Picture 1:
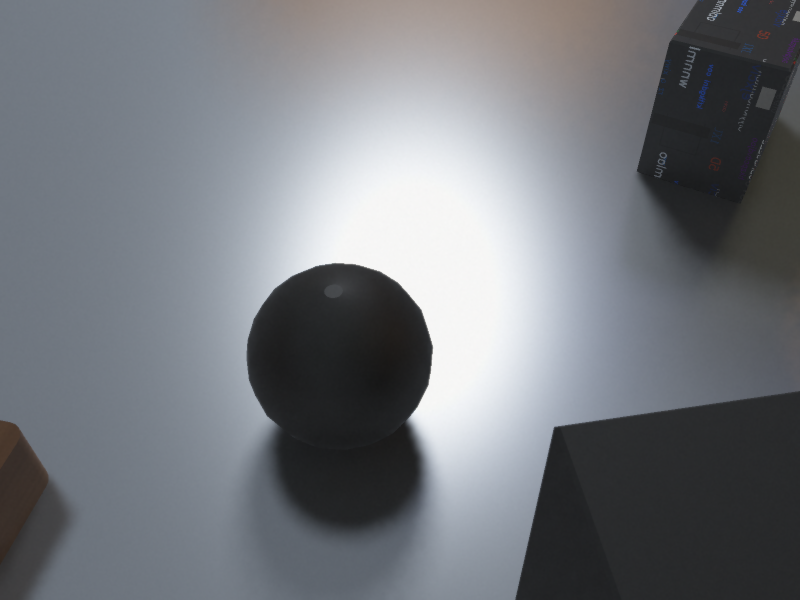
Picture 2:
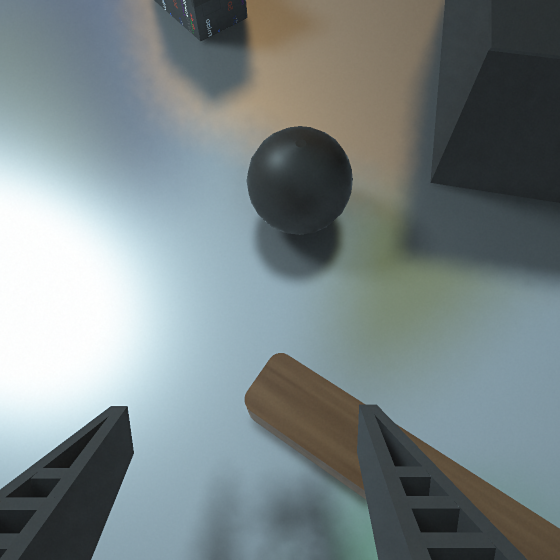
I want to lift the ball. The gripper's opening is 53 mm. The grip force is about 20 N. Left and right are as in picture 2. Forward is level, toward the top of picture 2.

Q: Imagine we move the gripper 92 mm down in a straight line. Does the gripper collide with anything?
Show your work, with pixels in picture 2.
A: Path of the gripper's tip: [244, 429] to [263, 463]
Height above the table: 95 mm to 4 mm
After 68 mm, a finger hits the hammer at [338, 472].
Answer: Yes
